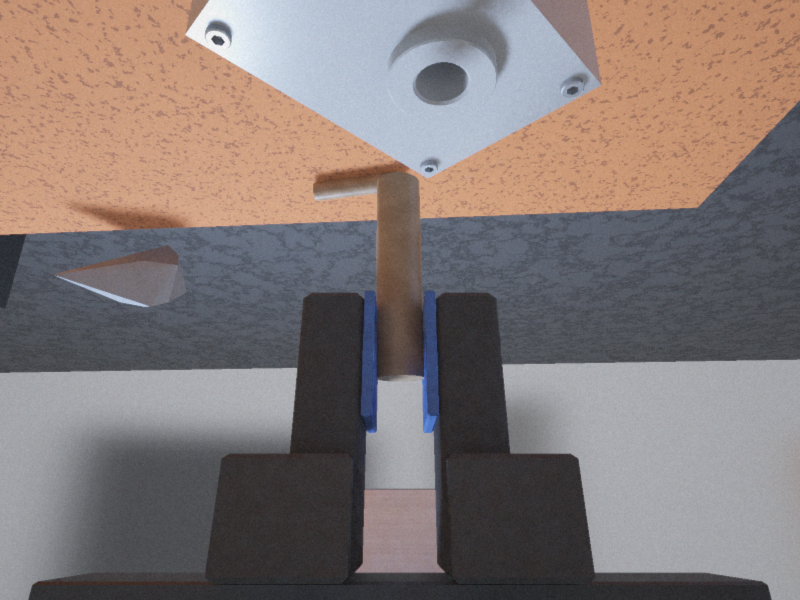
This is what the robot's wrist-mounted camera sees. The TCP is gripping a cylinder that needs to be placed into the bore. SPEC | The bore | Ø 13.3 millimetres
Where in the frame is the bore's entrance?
[441, 85]
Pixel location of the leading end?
[398, 183]
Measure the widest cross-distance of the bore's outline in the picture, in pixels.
53
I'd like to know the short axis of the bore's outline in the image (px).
39
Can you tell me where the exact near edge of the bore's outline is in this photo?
[442, 64]
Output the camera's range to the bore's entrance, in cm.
13.6 cm
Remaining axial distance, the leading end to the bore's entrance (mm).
22.6 mm
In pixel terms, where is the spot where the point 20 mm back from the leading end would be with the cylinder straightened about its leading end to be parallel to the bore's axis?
[398, 255]
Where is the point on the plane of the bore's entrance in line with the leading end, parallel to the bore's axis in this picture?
[398, 110]
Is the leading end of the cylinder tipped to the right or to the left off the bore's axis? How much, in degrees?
0.5° left
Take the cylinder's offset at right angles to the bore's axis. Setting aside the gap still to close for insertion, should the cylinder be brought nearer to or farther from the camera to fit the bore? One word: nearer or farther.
nearer
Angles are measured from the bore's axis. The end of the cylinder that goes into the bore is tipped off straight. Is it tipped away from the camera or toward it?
toward
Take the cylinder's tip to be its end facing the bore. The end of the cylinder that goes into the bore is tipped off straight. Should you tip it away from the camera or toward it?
away
